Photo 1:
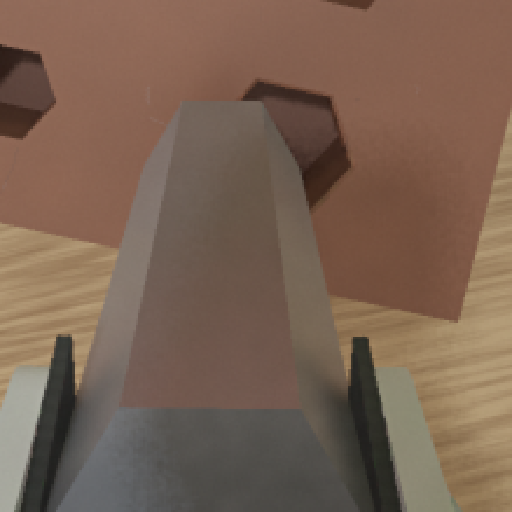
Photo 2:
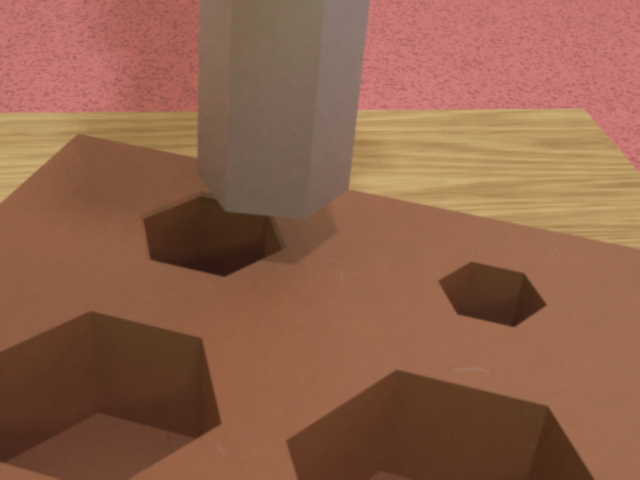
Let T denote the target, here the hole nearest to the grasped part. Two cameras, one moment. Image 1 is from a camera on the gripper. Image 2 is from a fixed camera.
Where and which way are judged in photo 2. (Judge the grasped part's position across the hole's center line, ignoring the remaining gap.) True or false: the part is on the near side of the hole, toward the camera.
True

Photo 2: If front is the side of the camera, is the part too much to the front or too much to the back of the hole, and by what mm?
Too much to the front, 2 mm.

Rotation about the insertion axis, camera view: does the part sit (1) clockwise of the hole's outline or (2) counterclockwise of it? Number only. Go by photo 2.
2

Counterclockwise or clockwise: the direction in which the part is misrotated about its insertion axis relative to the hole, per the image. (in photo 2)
counterclockwise

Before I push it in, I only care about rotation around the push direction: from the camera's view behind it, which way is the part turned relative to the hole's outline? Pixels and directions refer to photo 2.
Counterclockwise

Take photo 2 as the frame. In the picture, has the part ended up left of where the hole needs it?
No

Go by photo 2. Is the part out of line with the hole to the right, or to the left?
right

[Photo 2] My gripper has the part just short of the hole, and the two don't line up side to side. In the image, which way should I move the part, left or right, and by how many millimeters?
Left, 14 mm
